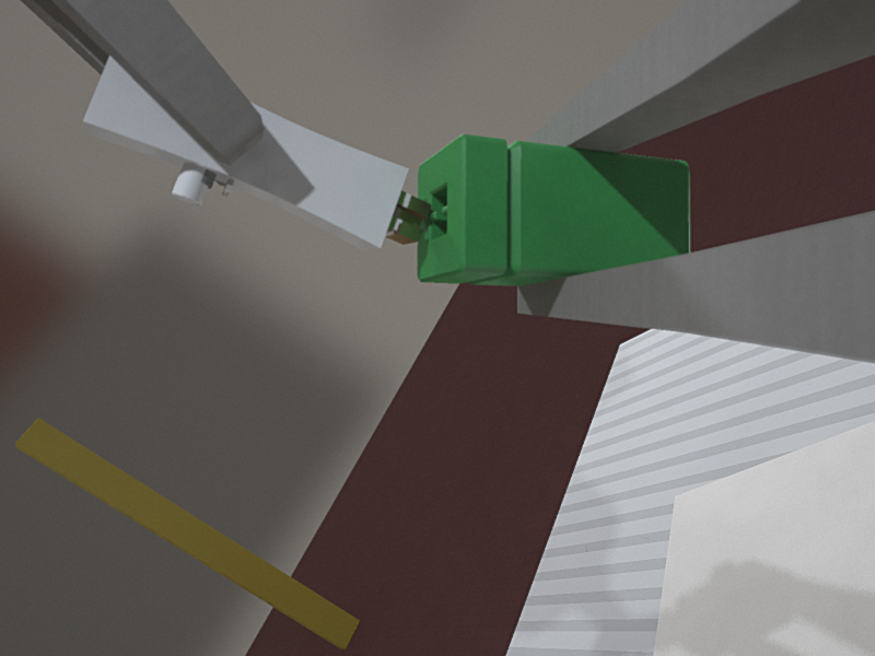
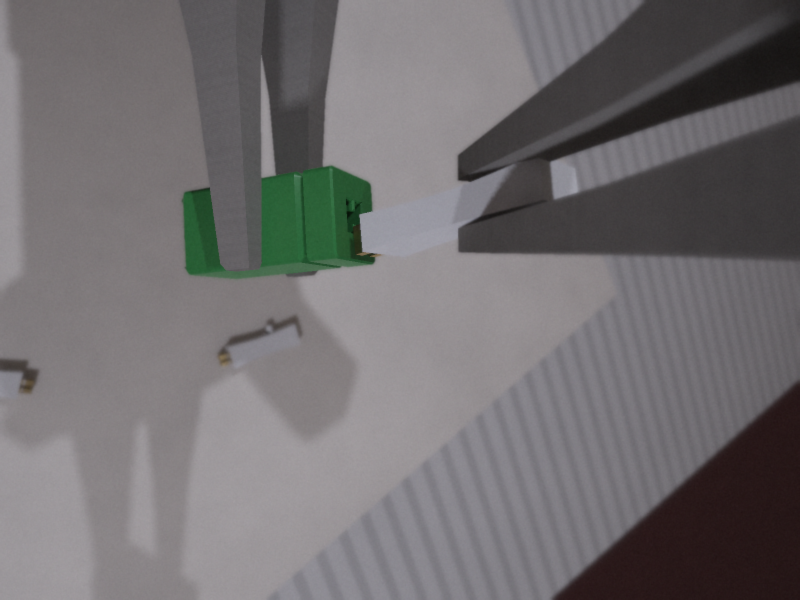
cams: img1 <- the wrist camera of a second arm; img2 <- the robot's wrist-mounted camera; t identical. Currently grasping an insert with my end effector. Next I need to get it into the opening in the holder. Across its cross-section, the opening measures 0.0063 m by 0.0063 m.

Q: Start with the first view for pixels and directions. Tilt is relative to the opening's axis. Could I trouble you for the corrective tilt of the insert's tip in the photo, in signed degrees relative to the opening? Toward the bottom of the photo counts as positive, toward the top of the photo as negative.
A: -19°
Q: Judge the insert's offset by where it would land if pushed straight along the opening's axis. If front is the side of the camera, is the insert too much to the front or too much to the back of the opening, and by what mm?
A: Too much to the back, 4.6 mm.
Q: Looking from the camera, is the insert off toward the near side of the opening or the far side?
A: Far side
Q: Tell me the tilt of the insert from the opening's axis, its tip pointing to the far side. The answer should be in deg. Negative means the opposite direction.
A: 1
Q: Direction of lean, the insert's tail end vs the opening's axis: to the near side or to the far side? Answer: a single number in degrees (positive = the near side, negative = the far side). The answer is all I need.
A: 1
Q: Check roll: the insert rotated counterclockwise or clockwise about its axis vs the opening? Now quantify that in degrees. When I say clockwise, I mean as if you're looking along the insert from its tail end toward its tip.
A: Clockwise, 3°
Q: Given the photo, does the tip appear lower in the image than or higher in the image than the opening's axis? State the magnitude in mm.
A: Lower, 1.8 mm
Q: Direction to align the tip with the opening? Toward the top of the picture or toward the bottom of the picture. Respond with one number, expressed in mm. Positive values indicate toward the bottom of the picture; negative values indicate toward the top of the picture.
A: -1.8
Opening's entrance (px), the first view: (437, 213)
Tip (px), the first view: (418, 225)
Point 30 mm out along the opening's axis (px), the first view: (199, 194)
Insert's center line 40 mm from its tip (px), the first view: (120, 91)
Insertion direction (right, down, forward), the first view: [0.94, 0.01, 0.35]
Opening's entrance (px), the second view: (355, 217)
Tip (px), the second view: (363, 242)
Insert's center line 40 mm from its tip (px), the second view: (549, 186)
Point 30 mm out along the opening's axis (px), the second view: (508, 195)
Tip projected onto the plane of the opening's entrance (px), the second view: (358, 242)
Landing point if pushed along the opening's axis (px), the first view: (425, 226)
